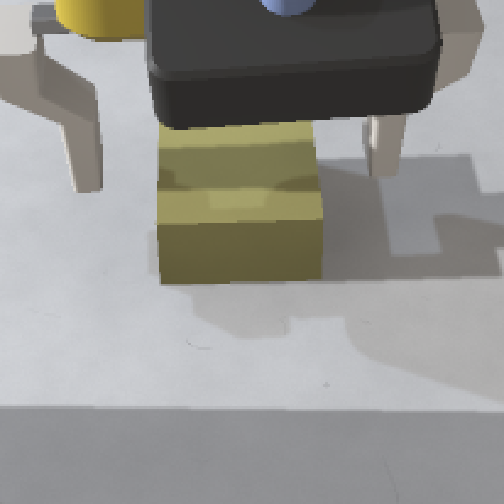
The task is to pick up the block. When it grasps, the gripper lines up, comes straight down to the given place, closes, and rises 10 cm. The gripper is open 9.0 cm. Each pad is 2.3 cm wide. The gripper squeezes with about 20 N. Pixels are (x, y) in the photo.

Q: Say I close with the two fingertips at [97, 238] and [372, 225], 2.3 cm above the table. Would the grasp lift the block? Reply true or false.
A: true
